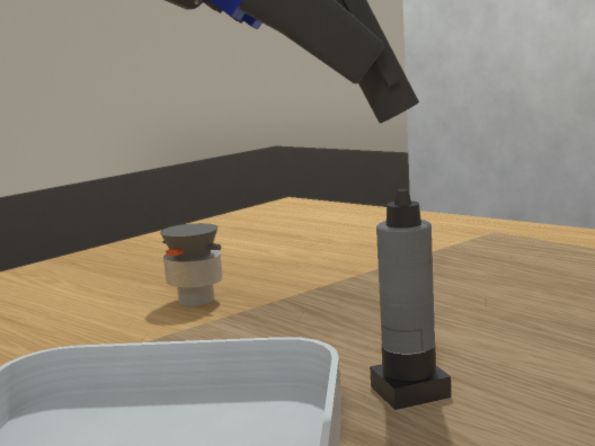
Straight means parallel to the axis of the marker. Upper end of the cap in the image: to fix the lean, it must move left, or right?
right
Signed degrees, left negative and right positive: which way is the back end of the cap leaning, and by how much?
-25.5°
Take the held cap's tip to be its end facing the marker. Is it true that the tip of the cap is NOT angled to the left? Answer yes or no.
yes
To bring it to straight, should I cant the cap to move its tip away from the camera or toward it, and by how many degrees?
Tip away from the camera, 2.4°
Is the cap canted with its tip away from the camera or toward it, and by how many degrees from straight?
Tip toward the camera, 2.4°
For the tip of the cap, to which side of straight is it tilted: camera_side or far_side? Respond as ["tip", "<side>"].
["tip", "camera_side"]
